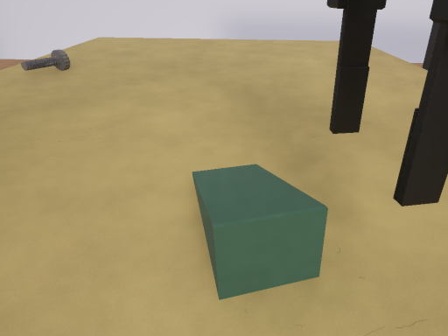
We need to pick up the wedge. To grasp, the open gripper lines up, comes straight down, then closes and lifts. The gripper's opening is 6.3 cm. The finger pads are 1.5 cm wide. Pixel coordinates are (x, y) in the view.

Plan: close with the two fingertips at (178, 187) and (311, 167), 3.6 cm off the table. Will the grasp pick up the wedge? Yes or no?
No
